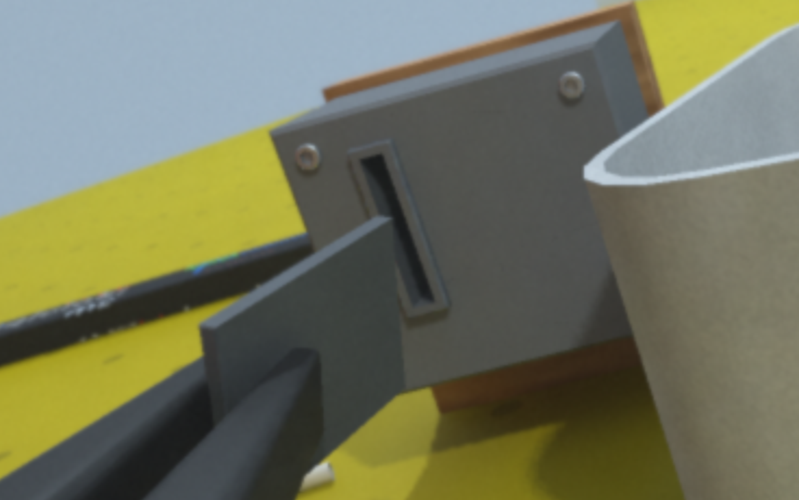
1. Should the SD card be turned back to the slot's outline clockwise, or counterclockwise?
counterclockwise
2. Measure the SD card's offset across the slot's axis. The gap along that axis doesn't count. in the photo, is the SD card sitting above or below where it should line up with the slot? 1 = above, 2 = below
1
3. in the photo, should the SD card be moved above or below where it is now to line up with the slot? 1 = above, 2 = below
2
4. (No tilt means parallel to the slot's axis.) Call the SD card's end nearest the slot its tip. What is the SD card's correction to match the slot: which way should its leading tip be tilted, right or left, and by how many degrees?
Left, 15.1 degrees
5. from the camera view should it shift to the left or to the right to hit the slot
to the left
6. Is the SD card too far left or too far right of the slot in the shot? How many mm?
Right, 11.1 mm
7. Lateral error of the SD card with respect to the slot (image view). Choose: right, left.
Right
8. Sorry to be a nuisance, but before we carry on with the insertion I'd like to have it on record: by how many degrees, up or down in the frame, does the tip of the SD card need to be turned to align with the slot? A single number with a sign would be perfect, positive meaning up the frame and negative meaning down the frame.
-4.8°
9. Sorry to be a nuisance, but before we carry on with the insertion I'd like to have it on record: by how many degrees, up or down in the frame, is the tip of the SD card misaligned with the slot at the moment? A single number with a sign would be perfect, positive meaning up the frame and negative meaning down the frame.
+4.8°
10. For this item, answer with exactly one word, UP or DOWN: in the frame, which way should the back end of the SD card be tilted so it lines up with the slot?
UP
